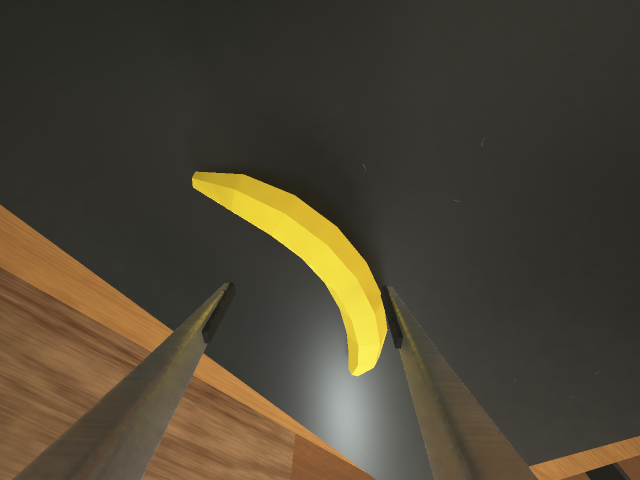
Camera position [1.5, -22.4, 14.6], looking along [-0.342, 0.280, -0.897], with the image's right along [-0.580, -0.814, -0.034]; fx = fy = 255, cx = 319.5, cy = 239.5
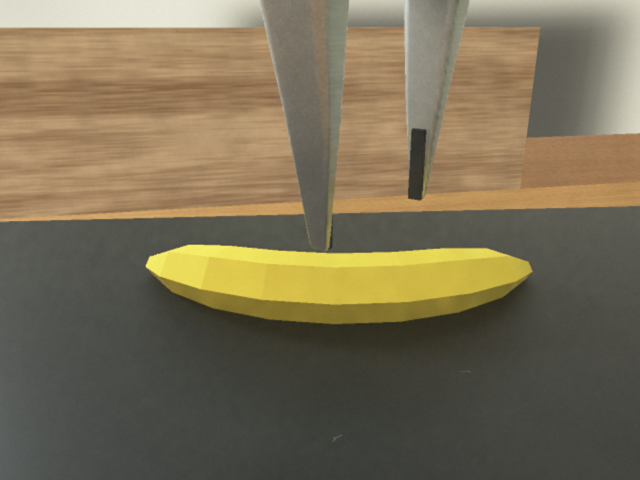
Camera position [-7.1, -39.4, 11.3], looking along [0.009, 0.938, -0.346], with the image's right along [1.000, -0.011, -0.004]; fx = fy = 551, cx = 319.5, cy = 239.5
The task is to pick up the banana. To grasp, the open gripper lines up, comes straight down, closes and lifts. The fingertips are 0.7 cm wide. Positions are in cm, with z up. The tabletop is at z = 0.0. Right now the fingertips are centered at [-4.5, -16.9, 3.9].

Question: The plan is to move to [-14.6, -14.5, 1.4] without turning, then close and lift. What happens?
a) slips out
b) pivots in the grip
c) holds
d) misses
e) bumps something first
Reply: a
